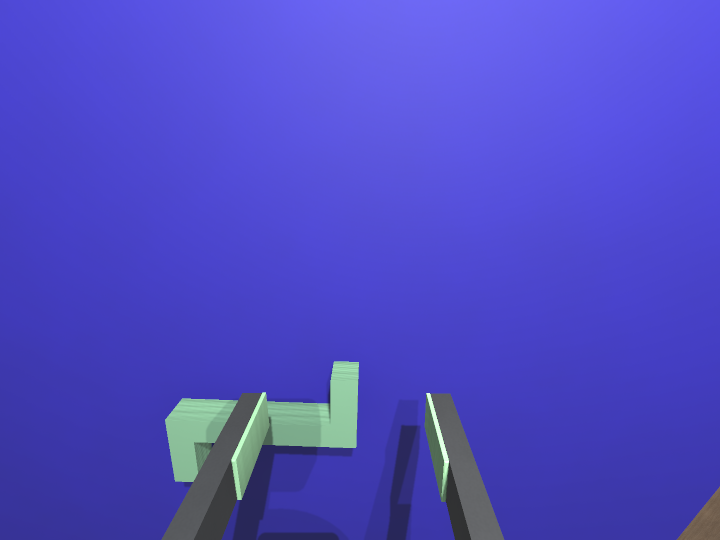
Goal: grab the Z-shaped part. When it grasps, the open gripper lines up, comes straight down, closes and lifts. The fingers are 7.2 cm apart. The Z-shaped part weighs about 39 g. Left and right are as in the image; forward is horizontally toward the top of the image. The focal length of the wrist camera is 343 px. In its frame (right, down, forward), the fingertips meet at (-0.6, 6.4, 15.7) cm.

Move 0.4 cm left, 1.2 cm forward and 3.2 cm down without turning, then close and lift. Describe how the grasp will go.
The fingers miss it, and close on air.
